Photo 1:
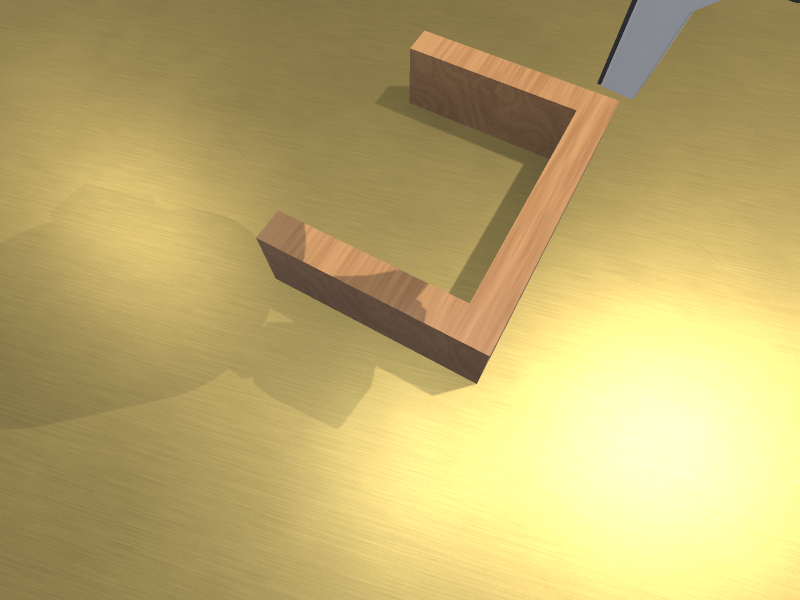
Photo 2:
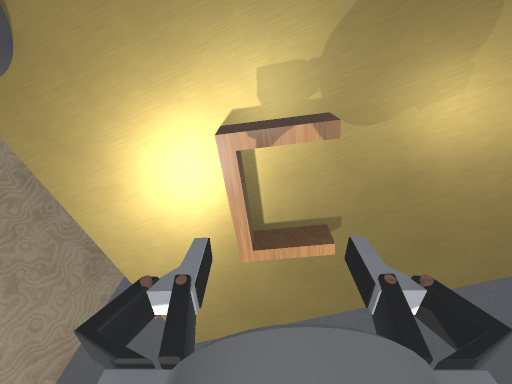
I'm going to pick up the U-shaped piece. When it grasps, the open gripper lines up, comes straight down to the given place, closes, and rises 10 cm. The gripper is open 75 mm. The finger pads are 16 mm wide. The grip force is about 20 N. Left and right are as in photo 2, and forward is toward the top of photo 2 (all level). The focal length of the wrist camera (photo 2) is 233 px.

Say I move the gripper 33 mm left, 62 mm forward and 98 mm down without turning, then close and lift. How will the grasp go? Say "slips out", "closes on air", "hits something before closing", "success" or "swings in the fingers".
closes on air

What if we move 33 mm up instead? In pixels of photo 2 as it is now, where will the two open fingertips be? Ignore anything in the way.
(197, 302) and (372, 301)

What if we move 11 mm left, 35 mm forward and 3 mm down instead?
(183, 190) and (335, 188)
